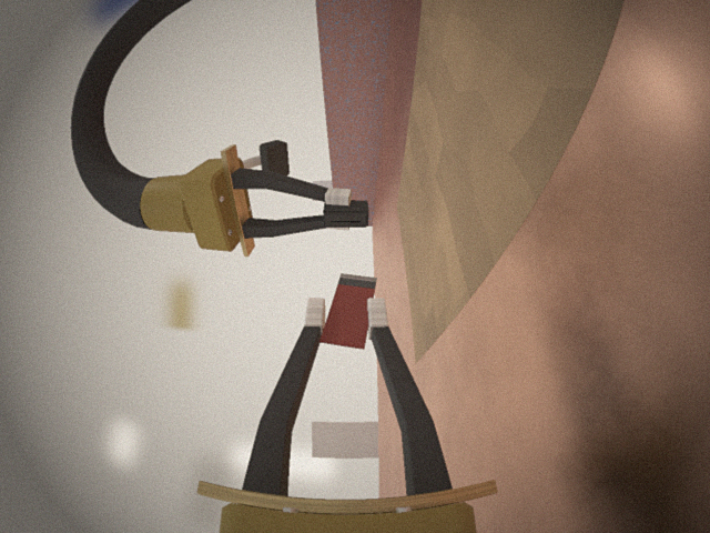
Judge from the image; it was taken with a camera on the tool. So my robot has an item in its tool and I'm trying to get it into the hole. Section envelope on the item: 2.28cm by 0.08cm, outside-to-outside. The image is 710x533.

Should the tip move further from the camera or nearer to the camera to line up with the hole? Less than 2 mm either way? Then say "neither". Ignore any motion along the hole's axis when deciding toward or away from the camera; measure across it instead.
nearer
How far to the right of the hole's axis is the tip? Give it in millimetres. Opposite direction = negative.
8
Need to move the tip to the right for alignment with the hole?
no
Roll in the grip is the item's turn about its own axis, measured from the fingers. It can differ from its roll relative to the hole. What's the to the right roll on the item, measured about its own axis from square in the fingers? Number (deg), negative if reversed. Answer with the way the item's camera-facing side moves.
-1
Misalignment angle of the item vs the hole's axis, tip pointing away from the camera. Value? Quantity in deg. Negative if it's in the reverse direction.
1
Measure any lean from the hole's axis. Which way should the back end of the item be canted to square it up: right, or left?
It should be canted right.
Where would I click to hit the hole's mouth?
(345, 221)
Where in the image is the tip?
(358, 275)
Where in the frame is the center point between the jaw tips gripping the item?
(346, 305)
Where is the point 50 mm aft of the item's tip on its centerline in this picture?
(342, 341)
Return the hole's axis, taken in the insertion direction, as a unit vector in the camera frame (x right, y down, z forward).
[-0.02, -0.65, 0.76]
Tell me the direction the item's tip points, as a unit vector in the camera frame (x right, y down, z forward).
[0.17, -0.63, 0.76]
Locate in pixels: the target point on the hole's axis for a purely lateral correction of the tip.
(345, 271)
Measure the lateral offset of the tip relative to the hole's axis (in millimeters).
9 mm
